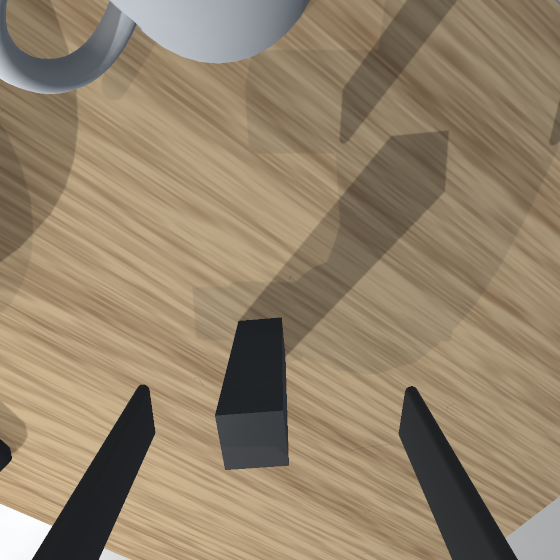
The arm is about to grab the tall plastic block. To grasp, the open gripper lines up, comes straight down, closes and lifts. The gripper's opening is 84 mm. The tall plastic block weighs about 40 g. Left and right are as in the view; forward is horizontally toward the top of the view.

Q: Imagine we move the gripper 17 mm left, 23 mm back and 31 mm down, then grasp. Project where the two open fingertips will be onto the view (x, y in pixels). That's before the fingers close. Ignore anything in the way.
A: [143, 404] and [333, 405]

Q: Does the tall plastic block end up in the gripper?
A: Yes

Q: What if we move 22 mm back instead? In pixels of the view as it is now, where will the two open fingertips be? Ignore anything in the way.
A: [160, 461] and [394, 462]

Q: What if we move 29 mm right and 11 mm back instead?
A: [240, 436] and [480, 437]

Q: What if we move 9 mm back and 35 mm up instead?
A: [109, 537] and [442, 538]

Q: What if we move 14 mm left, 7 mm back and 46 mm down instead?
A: [159, 355] and [338, 356]
